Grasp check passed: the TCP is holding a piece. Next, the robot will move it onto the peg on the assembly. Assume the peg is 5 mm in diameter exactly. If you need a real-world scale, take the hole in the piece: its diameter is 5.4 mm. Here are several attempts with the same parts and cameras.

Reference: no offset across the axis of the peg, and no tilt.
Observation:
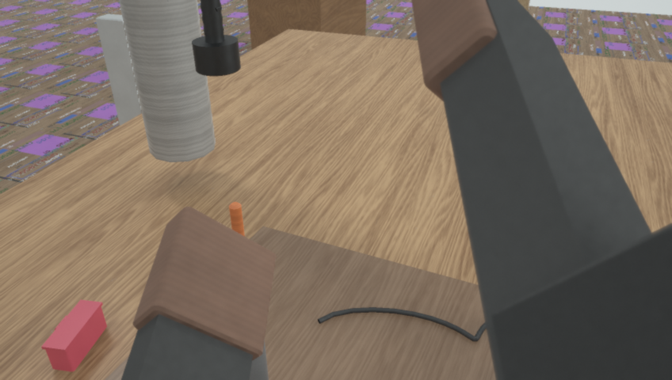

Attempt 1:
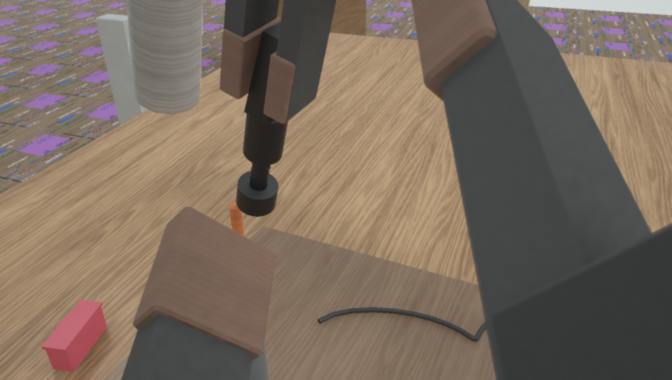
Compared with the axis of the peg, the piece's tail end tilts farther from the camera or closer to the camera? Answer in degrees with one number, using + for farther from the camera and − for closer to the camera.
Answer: -16.9
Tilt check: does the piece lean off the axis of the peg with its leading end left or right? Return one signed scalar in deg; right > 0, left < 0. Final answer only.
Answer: -8.5
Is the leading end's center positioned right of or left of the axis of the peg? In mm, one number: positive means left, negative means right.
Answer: -8.5
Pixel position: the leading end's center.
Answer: [255, 202]
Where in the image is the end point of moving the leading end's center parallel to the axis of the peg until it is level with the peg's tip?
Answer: [256, 207]

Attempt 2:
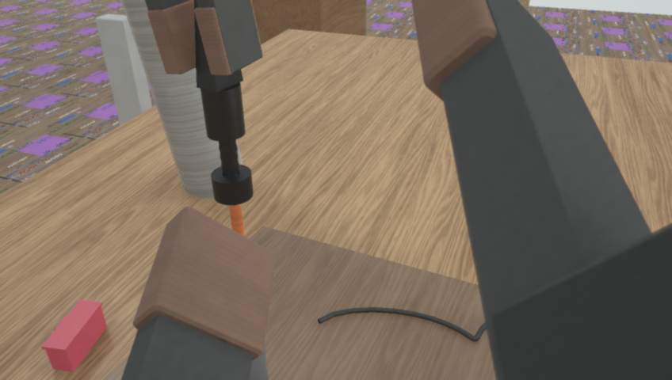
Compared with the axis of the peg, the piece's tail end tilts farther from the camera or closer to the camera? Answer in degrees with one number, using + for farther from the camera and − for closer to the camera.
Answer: 0.0
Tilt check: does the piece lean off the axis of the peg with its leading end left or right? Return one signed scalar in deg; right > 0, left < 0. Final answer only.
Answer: 0.0
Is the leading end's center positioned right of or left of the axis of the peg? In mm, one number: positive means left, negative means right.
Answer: 0.0
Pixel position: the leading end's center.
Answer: [233, 195]
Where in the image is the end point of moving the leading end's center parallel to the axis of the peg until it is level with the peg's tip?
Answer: [234, 203]

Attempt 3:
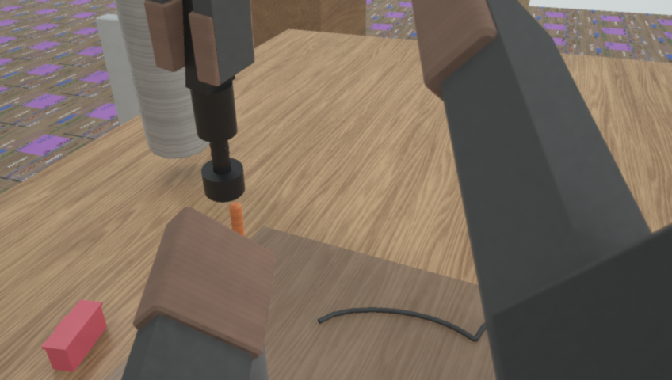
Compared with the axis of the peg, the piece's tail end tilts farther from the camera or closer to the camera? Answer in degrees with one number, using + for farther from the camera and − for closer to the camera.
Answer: -9.1
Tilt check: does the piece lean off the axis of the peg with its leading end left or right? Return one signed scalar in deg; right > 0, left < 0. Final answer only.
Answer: -0.1
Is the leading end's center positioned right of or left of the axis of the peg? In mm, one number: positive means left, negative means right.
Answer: +3.2
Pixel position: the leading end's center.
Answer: [224, 189]
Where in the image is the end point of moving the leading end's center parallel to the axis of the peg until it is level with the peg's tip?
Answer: [227, 209]

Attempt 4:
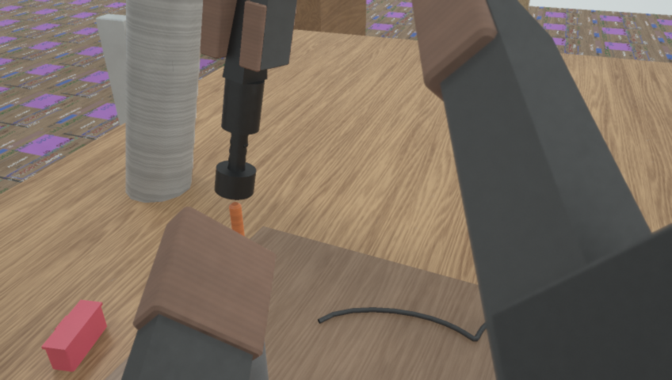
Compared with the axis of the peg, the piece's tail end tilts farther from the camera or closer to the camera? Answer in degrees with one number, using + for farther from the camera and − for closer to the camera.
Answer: +2.2
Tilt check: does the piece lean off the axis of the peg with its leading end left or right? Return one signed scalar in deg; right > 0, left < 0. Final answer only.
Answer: -10.9
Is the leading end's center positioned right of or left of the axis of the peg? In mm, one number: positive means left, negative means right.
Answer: -0.3
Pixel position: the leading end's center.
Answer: [234, 191]
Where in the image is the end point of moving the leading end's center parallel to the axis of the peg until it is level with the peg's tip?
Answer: [235, 202]

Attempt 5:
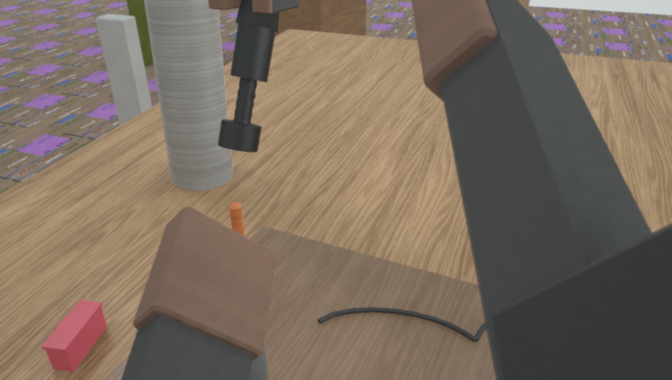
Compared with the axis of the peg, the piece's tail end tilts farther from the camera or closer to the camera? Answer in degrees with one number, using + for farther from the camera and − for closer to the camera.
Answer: +18.5
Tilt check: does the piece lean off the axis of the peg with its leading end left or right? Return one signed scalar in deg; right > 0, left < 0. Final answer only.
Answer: -15.2
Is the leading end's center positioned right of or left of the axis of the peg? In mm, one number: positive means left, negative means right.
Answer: -3.7
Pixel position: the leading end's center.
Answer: [237, 148]
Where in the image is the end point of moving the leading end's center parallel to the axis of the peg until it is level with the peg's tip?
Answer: [243, 196]
